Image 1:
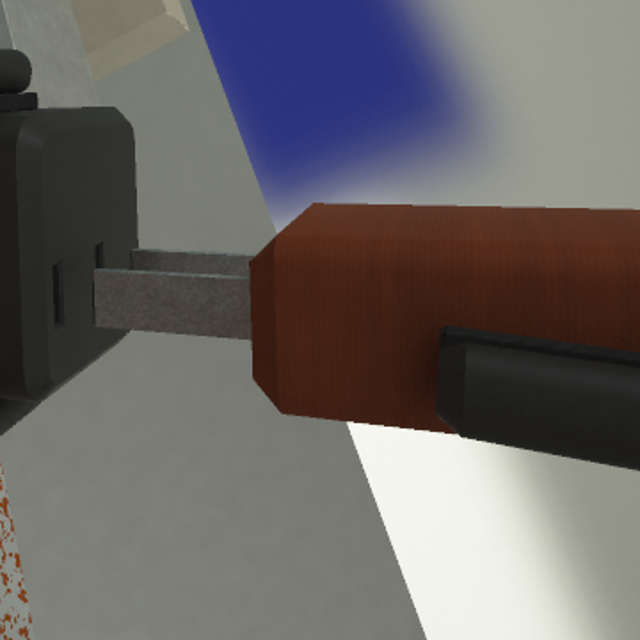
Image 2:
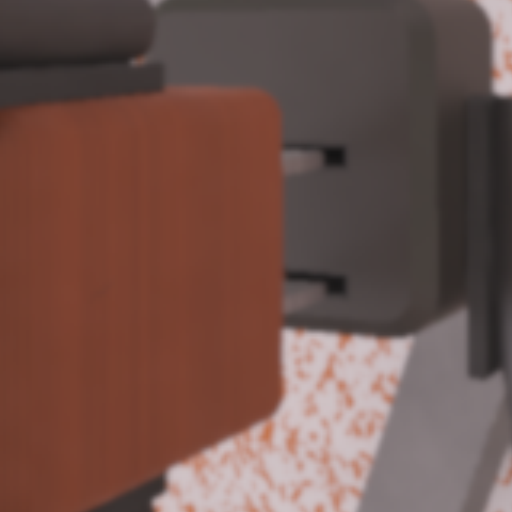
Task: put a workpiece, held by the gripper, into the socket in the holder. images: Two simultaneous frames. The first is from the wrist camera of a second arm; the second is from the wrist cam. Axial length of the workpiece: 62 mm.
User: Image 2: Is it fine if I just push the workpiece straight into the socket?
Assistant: Yes. It's lined up and straight, so slide it straight in.
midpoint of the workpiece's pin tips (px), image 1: (113, 285)
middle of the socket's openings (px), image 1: (80, 283)
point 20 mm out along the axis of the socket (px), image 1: (245, 293)
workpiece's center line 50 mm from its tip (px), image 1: (603, 316)
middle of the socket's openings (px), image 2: (313, 220)
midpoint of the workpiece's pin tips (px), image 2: (295, 223)
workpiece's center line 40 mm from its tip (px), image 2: (75, 280)
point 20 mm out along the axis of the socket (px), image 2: (221, 244)
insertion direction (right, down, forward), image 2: [0.48, 0.01, 0.88]
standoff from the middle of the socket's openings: 4.3 mm
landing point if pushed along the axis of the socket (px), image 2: (313, 218)
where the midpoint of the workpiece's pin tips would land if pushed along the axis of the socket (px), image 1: (80, 282)
